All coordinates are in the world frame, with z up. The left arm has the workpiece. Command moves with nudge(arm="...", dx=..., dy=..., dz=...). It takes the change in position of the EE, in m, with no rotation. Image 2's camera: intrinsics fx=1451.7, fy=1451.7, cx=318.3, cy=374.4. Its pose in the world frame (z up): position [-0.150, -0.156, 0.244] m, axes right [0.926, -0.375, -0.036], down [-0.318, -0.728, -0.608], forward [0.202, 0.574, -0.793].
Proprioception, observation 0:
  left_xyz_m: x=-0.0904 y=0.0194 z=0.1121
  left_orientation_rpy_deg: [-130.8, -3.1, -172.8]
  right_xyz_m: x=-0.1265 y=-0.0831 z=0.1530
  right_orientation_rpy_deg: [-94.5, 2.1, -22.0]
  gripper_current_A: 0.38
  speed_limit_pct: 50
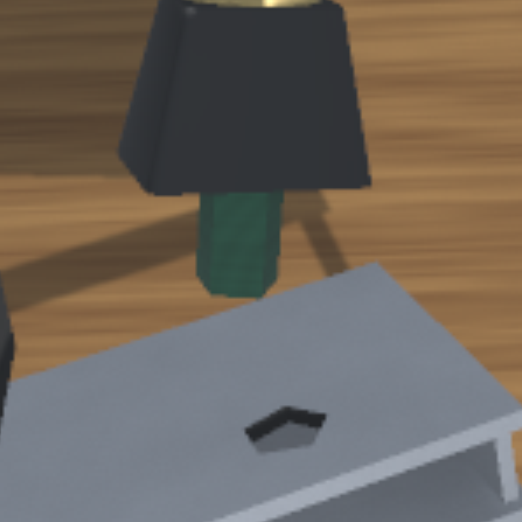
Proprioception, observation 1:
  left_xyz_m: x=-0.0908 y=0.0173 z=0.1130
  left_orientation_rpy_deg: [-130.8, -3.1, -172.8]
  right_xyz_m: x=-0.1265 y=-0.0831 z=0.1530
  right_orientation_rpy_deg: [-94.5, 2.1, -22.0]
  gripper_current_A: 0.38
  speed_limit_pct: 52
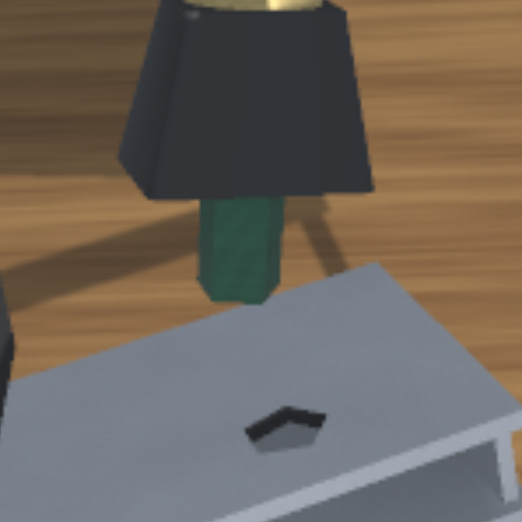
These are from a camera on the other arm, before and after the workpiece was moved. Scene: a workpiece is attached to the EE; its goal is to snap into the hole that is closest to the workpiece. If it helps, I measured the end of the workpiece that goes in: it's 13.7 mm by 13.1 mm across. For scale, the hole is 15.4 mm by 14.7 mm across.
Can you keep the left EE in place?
nudge(arm="left", dx=0.0000, dy=0.0000, dz=0.0000)
